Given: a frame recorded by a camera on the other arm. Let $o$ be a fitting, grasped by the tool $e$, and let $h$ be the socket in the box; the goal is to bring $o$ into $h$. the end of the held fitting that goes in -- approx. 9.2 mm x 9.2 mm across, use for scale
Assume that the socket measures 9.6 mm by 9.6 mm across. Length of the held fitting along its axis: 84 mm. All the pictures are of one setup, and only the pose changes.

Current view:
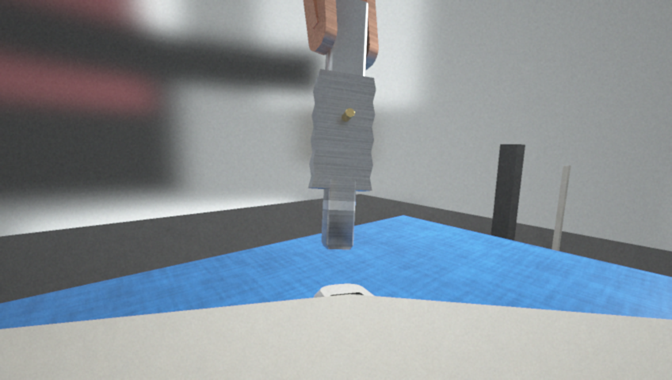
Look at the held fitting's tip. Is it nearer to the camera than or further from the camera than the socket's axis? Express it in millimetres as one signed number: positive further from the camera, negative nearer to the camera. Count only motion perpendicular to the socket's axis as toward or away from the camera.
12.9
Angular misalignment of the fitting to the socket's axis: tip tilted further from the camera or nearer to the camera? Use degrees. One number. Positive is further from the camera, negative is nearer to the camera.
1.2
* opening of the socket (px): (349, 298)
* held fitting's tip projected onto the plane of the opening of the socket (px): (337, 285)

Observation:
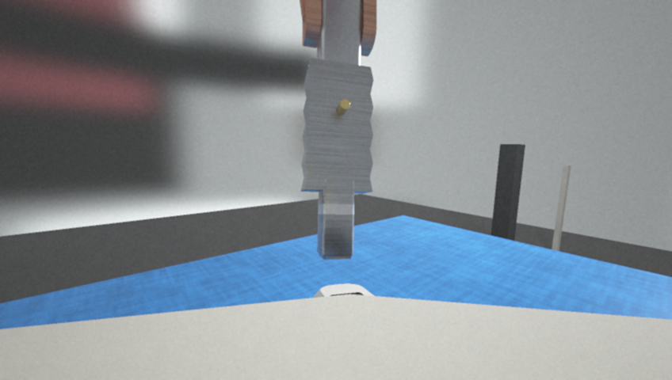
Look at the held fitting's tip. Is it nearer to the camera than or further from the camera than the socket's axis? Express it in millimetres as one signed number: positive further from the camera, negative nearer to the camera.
2.1
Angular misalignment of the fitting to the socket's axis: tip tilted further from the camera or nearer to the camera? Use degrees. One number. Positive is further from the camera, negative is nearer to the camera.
-0.7
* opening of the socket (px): (349, 298)
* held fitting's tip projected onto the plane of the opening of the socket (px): (335, 296)

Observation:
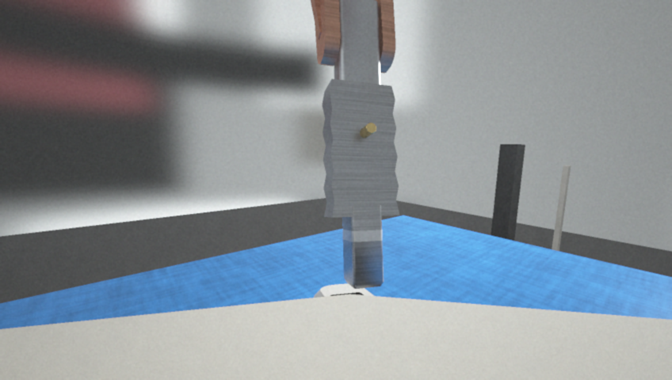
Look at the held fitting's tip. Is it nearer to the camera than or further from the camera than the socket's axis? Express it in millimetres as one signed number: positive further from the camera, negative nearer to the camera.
0.9
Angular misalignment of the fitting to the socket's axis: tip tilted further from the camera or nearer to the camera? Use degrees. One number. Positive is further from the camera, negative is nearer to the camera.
0.1
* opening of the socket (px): (349, 298)
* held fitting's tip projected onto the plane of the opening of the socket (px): (363, 297)

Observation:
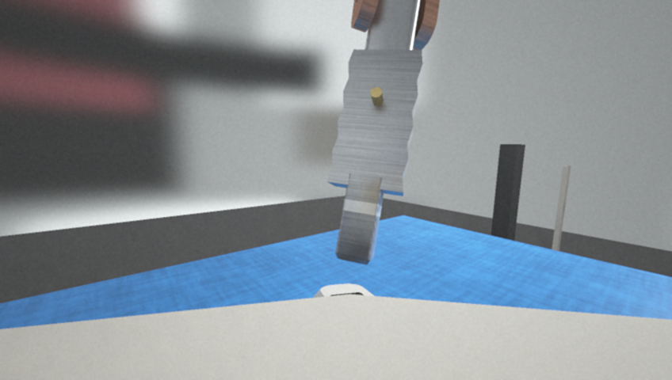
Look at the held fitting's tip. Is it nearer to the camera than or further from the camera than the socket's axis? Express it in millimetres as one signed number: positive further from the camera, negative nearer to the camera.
-4.9
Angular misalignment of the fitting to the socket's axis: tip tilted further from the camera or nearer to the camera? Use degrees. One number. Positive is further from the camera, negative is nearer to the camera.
-1.7
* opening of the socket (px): (349, 298)
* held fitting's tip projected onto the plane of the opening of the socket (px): (355, 304)

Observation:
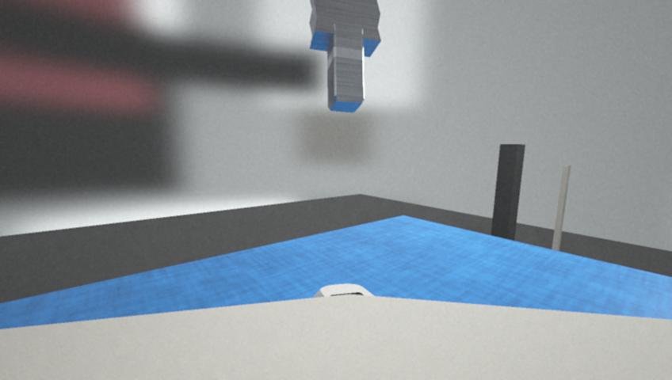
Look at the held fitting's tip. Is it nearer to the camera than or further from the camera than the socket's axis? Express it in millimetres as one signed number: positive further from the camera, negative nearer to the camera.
0.0
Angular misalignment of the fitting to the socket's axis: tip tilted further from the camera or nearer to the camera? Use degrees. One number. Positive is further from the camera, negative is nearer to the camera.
-0.1
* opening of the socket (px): (349, 298)
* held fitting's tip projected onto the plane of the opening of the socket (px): (350, 298)

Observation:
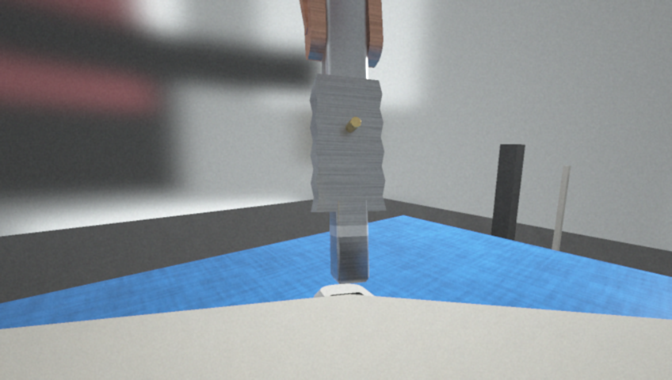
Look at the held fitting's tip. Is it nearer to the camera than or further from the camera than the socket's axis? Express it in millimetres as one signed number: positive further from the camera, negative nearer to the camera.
0.0
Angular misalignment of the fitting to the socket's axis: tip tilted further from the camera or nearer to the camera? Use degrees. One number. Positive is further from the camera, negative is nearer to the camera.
0.0
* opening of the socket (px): (349, 298)
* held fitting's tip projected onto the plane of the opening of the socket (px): (349, 298)

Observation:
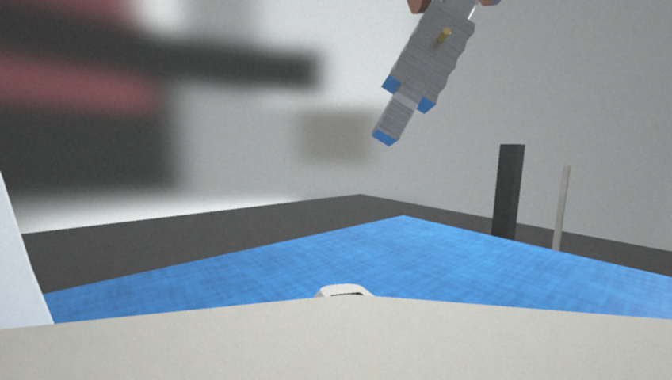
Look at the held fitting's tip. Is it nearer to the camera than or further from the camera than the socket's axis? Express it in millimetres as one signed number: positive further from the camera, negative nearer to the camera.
18.7
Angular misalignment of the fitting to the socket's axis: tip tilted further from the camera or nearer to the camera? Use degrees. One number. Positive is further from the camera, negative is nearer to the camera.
-11.3
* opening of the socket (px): (349, 298)
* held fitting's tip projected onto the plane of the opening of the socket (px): (388, 281)
